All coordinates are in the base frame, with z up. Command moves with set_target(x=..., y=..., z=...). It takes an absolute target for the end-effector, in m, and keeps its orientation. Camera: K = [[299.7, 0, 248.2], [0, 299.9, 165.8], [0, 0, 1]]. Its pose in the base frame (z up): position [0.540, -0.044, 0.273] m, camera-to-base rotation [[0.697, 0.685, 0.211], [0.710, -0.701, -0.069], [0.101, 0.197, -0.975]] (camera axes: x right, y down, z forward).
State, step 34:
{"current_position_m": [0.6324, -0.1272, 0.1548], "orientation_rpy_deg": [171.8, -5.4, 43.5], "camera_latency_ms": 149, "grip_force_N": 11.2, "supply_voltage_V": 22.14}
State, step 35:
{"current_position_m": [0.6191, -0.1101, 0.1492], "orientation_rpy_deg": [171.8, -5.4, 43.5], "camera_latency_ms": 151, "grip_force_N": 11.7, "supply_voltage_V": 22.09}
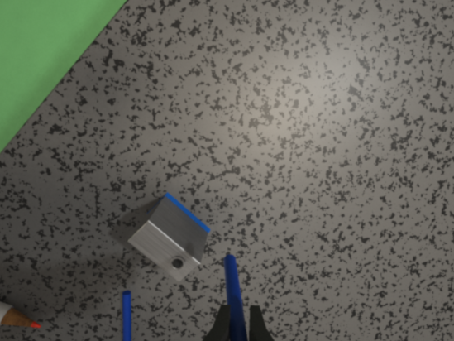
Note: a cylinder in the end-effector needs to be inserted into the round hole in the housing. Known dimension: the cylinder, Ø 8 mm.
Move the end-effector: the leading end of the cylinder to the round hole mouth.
set_target(x=0.6080, y=-0.1553, z=0.1084)

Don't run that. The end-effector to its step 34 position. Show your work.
Now at [0.6191, -0.1101, 0.1492]
Move by [0.0133, -0.0171, 0.0056]
x: 0.6191 + 0.0133 = 0.6324
y: -0.1101 - 0.0171 = -0.1272
z: 0.1492 + 0.0056 = 0.1548
Final answer: set_target(x=0.6324, y=-0.1272, z=0.1548)
